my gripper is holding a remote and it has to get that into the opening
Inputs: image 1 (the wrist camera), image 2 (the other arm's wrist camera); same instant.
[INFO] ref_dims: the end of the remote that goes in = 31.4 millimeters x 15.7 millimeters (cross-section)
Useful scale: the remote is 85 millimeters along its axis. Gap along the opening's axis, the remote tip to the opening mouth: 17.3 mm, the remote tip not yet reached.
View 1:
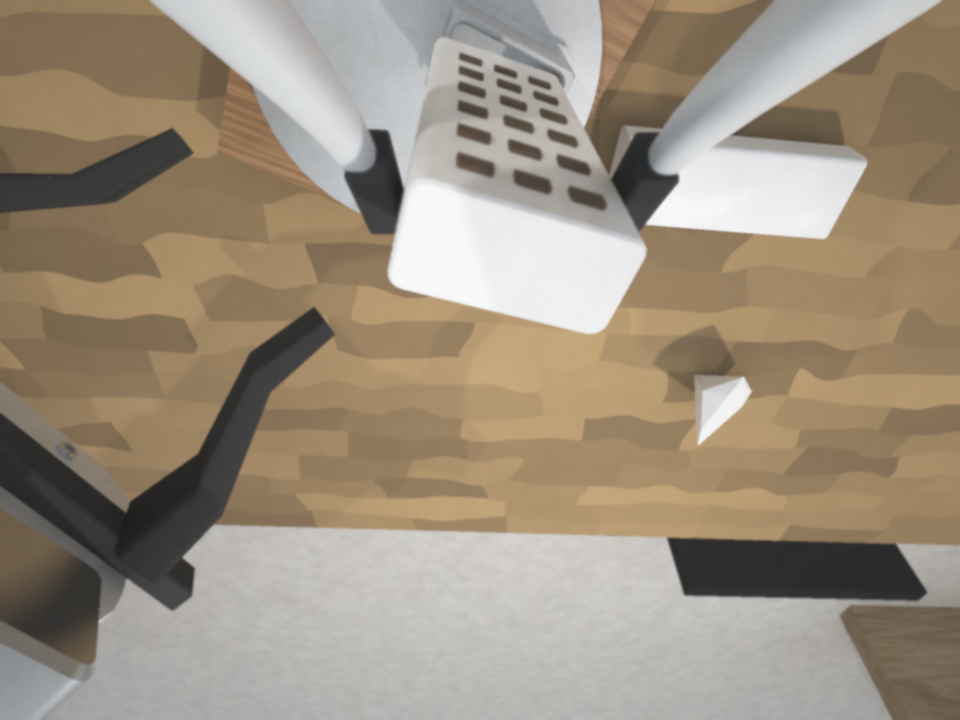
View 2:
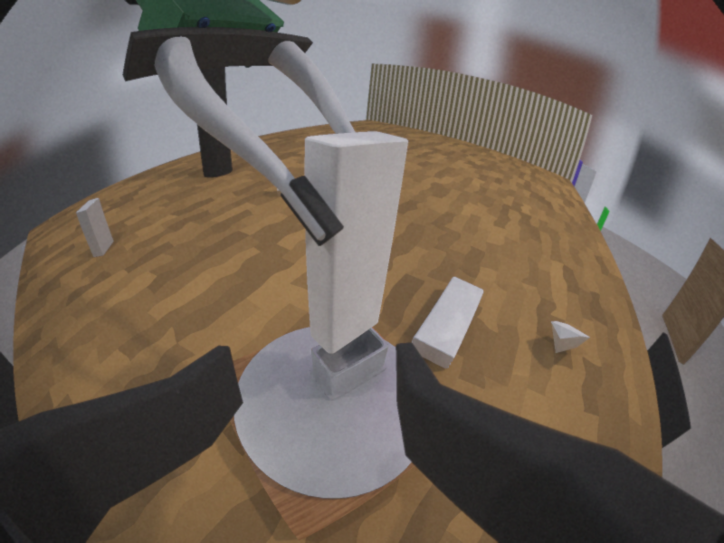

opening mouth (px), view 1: (499, 81)
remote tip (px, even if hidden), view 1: (490, 89)
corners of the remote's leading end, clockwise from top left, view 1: (438, 36), (558, 78), (537, 136), (424, 100)
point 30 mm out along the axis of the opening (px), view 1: (504, 114)
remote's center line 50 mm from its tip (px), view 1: (501, 164)
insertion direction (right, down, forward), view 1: [-0.01, -0.65, 0.76]
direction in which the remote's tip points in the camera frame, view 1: [-0.02, -0.64, 0.76]
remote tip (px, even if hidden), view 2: (345, 328)
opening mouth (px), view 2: (350, 347)
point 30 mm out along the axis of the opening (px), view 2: (354, 307)
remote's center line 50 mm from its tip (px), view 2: (351, 235)
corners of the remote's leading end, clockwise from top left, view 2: (310, 334), (357, 305), (378, 321), (330, 354)
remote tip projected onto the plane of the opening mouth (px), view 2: (344, 349)
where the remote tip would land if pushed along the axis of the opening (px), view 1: (489, 72)

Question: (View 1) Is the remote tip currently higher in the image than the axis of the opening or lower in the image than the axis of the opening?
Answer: higher

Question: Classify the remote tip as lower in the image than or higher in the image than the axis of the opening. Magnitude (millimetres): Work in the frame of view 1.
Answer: higher, 2 mm

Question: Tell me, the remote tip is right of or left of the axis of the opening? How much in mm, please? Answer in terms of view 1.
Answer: left, 3 mm

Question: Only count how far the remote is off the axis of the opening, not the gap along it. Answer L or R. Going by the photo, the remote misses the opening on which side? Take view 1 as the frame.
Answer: L

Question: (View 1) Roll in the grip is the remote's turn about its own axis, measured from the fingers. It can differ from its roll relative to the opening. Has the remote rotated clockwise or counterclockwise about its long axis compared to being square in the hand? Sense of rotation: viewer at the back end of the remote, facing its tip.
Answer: clockwise

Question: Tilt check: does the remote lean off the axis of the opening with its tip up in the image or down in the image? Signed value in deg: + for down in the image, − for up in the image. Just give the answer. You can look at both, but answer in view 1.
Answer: 0

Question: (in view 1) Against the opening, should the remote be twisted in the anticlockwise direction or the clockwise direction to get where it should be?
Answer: clockwise

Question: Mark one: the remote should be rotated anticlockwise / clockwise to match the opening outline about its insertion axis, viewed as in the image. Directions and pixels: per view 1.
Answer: clockwise

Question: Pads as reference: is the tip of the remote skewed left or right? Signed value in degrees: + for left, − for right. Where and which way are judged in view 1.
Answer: 1

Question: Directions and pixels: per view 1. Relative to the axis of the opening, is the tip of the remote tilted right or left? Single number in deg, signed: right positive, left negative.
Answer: -1
